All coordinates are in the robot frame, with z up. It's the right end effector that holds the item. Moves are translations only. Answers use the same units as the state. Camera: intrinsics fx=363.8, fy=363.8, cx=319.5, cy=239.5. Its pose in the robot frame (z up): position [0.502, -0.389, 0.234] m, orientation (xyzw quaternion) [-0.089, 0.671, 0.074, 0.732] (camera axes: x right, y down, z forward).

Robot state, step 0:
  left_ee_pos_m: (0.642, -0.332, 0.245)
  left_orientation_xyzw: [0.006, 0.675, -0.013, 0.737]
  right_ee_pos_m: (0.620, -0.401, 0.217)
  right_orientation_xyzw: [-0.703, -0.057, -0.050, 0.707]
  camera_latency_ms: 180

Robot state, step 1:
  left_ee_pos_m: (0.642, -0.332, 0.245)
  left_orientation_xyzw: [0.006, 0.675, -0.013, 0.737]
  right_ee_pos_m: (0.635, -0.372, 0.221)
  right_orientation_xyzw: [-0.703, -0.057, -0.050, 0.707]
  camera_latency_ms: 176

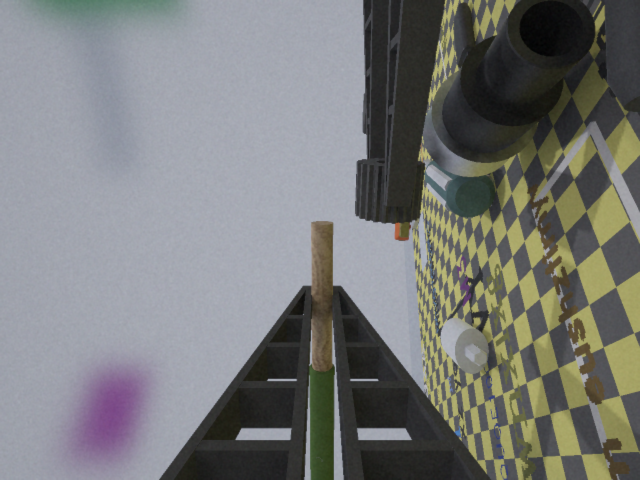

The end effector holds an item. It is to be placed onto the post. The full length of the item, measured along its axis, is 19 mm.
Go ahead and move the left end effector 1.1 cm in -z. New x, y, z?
(0.642, -0.332, 0.234)
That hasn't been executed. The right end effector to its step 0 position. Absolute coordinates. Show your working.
Now at (0.635, -0.372, 0.221)
Move by (-0.015, -0.029, -0.004)
x: 0.635 - 0.015 = 0.620
y: -0.372 - 0.029 = -0.401
z: 0.221 - 0.004 = 0.217
Answer: (0.620, -0.401, 0.217)
